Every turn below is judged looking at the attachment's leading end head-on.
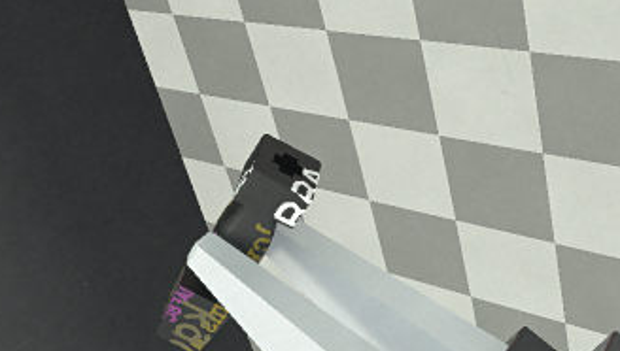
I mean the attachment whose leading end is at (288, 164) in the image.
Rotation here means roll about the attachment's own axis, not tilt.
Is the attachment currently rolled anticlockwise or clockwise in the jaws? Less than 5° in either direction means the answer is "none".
anticlockwise
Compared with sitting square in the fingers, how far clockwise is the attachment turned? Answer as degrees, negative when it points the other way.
-20
